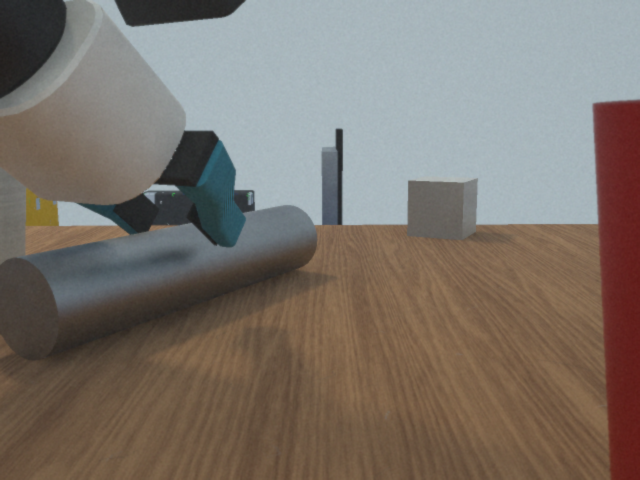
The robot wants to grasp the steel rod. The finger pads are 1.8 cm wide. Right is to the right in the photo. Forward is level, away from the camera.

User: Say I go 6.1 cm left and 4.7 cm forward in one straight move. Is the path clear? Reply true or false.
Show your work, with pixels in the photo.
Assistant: Path of the gripper's tip: (186, 226) to (95, 214)
Height above the table: 4.1 cm to 4.1 cm
After 1.0 cm, a finger hits the steel rod at (199, 242).
Answer: false
